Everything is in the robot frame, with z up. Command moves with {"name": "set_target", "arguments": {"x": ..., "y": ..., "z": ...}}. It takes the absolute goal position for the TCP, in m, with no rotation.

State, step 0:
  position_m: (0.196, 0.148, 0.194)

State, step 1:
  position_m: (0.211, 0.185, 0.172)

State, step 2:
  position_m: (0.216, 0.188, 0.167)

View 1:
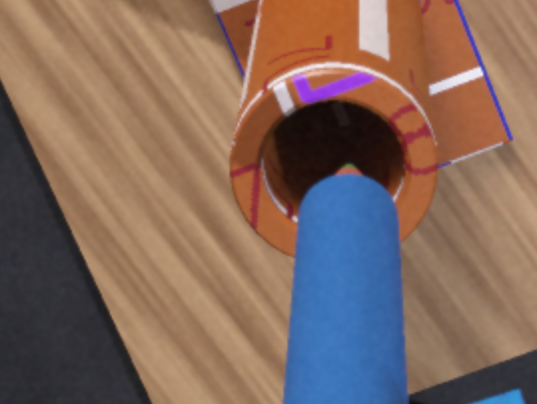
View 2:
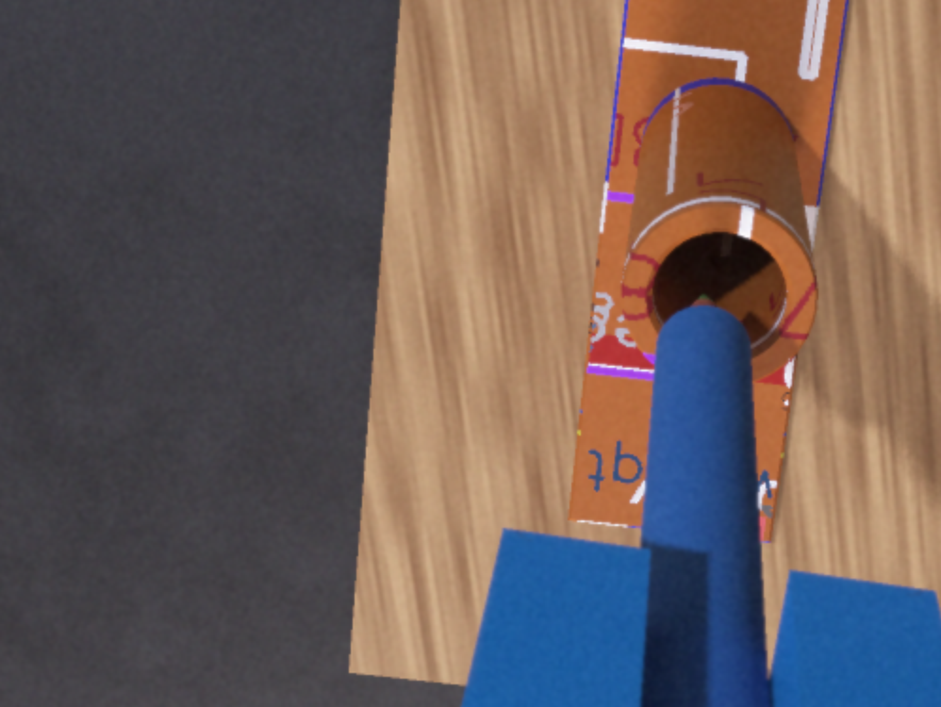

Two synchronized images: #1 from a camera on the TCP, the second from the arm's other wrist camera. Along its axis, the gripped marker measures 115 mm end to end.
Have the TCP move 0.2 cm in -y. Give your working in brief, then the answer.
Now at (0.216, 0.188, 0.167)
Move by (0.000, -0.002, 0.000)
x: 0.216 + 0.000 = 0.216
y: 0.188 - 0.002 = 0.186
z: 0.167 + 0.000 = 0.167
=> {"name": "set_target", "arguments": {"x": 0.216, "y": 0.186, "z": 0.167}}
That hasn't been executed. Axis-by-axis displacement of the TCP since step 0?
(0.020, 0.040, -0.027)
